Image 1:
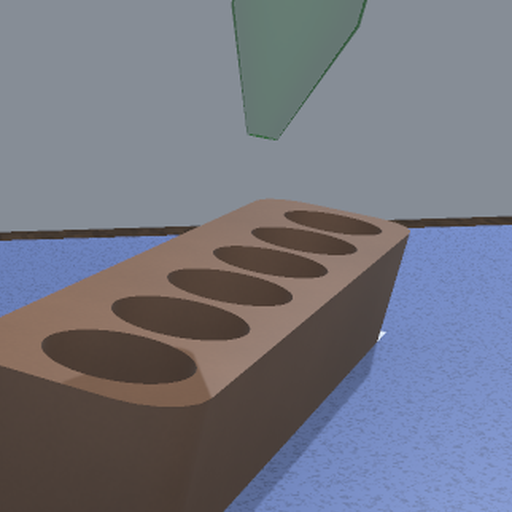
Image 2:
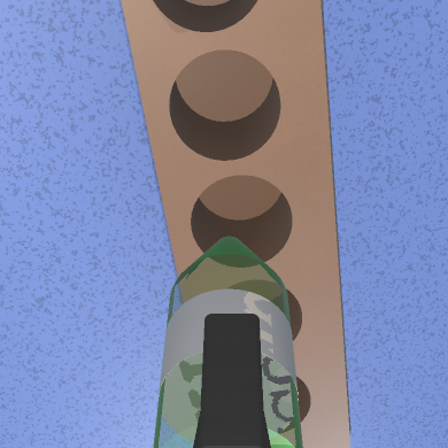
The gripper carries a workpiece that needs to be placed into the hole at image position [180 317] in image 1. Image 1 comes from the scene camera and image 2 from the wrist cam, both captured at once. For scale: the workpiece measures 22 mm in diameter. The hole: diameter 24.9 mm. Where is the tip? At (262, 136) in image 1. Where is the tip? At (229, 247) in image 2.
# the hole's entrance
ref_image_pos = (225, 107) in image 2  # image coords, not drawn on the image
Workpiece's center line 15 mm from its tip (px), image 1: (286, 45)
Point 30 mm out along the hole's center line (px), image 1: (217, 140)
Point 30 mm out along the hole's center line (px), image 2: (226, 157)
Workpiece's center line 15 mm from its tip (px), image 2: (229, 289)
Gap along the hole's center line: 29 mm
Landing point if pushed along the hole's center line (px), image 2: (227, 189)
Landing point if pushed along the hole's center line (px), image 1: (225, 298)
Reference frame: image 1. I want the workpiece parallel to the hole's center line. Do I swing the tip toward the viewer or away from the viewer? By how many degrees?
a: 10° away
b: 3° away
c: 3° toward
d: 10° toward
b
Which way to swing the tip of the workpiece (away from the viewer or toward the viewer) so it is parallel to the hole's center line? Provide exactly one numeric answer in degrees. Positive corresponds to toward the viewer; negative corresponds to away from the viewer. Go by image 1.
-3
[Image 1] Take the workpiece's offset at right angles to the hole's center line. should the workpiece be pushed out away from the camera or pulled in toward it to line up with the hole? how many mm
pulled in toward the camera, 18 mm
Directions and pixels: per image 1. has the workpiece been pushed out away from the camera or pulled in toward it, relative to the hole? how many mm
pushed out away from the camera, 18 mm
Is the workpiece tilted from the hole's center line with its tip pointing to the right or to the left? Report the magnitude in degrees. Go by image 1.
2° left
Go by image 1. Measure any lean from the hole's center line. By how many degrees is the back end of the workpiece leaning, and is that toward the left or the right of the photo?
2°, toward the right.
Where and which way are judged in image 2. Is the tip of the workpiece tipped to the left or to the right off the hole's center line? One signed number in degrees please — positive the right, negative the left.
1
